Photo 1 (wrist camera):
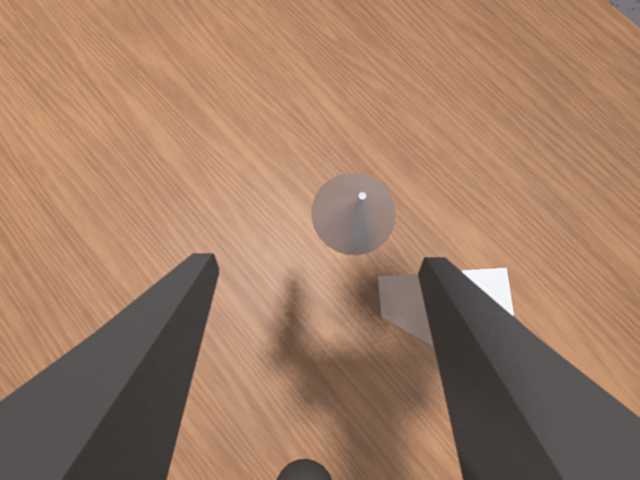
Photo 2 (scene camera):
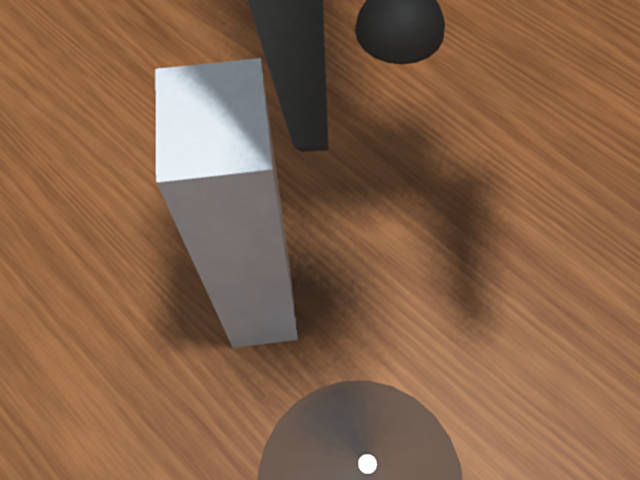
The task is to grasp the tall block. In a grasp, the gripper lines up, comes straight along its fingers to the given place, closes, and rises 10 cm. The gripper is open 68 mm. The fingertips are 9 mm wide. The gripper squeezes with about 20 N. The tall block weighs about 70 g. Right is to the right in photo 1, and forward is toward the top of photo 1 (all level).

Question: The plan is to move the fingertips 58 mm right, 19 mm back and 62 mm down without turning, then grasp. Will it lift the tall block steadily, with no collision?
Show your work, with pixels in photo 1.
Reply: Open fingertips: [362, 303] and [487, 305]
Their height above the table: 58 mm
Way in: clear.
The fingers overlap it by 21 mm from their tips.
Width at the pads: 24 mm
Once gripped, the pads press on it head-on.
Weight: about 70 g
Center of mass: [422, 300]
The pads can hold that.
Answer: Yes

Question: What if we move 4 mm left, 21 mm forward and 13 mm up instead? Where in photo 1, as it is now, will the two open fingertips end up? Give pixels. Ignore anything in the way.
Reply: [191, 185] and [421, 189]

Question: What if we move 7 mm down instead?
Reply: [224, 262] and [413, 266]

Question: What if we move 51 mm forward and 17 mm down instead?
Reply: [238, 143] and [399, 145]

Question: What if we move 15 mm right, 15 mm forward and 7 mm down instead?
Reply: [268, 222] and [454, 226]

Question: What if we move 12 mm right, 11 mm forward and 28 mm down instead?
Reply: [269, 241] and [424, 243]

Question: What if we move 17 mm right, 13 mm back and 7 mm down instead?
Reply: [269, 300] and [462, 303]

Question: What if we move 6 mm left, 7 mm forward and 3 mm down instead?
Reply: [204, 241] and [399, 244]

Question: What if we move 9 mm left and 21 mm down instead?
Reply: [213, 265] and [379, 267]
